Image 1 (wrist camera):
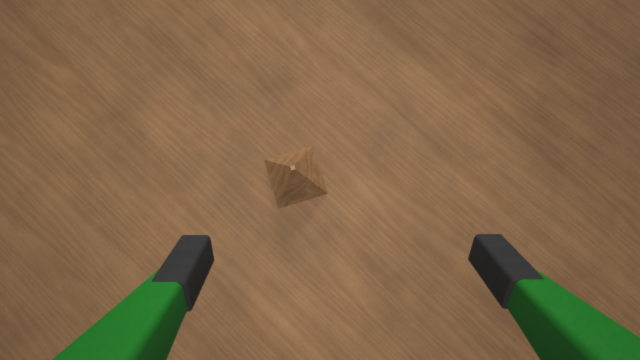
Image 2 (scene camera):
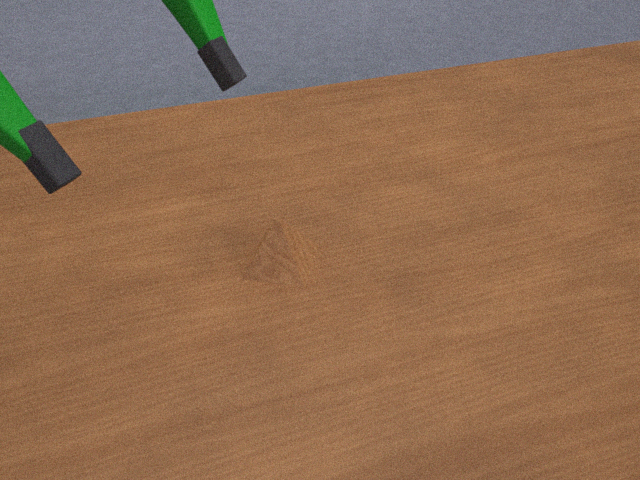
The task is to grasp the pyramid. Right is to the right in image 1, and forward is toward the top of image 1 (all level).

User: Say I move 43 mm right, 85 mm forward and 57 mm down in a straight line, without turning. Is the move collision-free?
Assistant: Yes.
